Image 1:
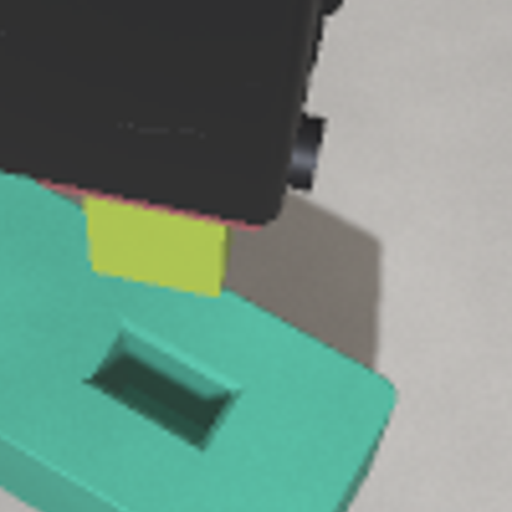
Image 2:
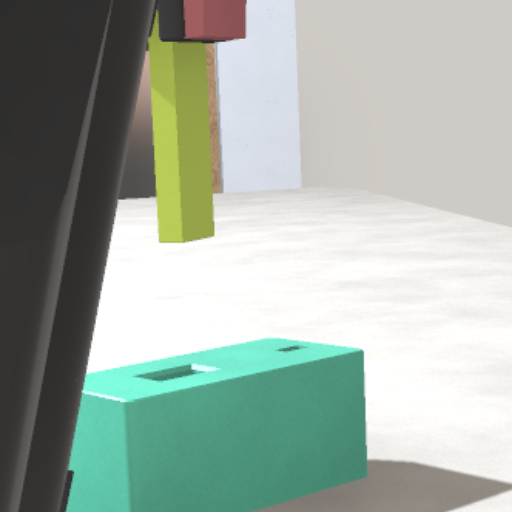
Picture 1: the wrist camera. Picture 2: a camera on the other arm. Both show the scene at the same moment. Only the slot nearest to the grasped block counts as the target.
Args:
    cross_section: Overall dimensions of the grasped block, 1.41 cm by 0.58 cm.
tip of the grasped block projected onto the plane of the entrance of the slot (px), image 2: (193, 372)
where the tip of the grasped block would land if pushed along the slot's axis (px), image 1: (163, 351)

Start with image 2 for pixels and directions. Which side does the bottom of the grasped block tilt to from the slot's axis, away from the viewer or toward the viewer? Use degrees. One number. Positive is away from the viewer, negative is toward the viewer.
0
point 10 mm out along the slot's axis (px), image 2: (174, 328)
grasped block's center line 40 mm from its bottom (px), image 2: (177, 53)
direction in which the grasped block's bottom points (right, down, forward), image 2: [0.07, 0.99, 0.12]
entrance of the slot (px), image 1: (161, 382)
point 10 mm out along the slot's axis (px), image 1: (161, 355)
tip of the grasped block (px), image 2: (187, 239)

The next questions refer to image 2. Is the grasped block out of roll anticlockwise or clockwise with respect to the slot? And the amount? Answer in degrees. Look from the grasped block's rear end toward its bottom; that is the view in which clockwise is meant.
anticlockwise, 19°

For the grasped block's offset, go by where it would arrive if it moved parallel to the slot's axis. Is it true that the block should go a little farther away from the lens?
Yes

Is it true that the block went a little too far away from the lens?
No

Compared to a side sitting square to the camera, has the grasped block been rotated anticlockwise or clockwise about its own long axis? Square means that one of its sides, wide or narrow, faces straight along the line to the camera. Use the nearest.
clockwise

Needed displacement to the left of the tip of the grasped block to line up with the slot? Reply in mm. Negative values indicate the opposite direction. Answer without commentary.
4

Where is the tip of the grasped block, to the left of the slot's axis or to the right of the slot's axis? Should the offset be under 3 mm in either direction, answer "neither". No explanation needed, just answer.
right
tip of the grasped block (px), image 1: (161, 261)
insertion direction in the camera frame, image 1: [0.01, 0.44, 0.90]
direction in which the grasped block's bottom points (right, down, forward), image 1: [0.01, 0.44, 0.90]
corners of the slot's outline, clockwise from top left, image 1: (123, 325), (233, 389), (201, 441), (90, 375)
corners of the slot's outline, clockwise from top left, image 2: (138, 375), (192, 364), (215, 368), (160, 380)
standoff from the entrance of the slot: 30 mm
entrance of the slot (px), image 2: (176, 372)
